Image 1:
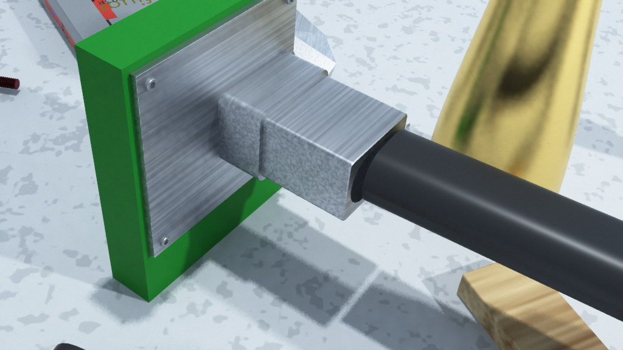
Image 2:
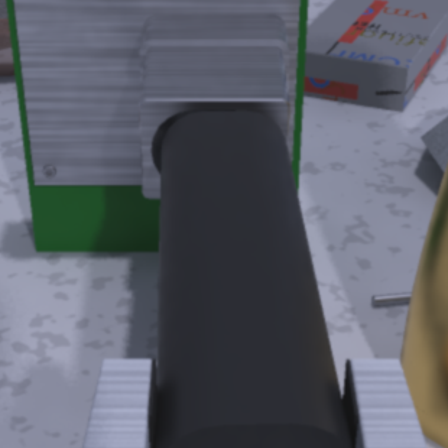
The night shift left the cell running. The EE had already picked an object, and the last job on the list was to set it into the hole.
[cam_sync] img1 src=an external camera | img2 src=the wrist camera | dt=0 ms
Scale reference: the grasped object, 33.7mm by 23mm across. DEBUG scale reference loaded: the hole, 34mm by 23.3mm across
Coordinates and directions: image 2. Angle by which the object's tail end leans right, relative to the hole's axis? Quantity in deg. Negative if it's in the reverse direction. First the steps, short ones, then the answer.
Tip at [224, 152]
50 mm back along its center line: [233, 241]
If it were straight, that would be at [225, 249]
The difference has a component of 7.4 px right
At about 4.36 px/mm, that's 7.4 / 4.36 = 1.7 mm
Its tail end leans asin(1.7 / 50) = 2° that way, so its tip points left
Answer: 2
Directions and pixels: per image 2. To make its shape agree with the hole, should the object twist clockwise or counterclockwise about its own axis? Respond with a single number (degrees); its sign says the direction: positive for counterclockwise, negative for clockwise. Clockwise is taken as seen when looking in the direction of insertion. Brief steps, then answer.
Across its tip, its midline runs from [162, 153] to [286, 151]
Matched to the hole, that would run from [162, 153] to [286, 151]
So it's rolled about 0°
Answer: 0
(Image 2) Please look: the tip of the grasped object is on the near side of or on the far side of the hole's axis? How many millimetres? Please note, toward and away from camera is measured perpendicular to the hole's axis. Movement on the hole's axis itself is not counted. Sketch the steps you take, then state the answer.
Image 2: tip at [224, 152], hole at [214, 151]
Image 1: tip at [385, 164], hole at [375, 167]
Let g be the gap along the axis, d the offset away from image 2's camera, and s the offset to the right in image 2
s ≈ 2.7 mm
In image 2 it looks 0.3 mm out along the axis: 0.43 g + 0.9 d - 0.01 s = 0.3
In image 1 it looks 2.7 mm out along the axis: 0.95 g + 0.23 d + 0.23 s = 2.7
Solving: g = 2.4 mm, d = -0.8 mm
Answer: 0.8 mm to the near side
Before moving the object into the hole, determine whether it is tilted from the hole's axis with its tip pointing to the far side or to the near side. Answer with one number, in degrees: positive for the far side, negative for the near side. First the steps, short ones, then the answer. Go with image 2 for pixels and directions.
If it were straight, the object would be seen about 26° from end-on
It's seen about 24° from end-on
Its tail end leans 26 - 24 = 2° to the near side, so its tip points to the far side
Answer: 2
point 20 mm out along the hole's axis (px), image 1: [422, 191]
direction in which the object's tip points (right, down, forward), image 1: [-0.83, -0.39, 0.40]
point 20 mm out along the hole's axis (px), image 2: [214, 185]
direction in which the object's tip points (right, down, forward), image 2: [-0.03, -0.58, 0.82]
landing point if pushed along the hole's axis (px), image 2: [224, 148]
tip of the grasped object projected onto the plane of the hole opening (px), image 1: [379, 162]
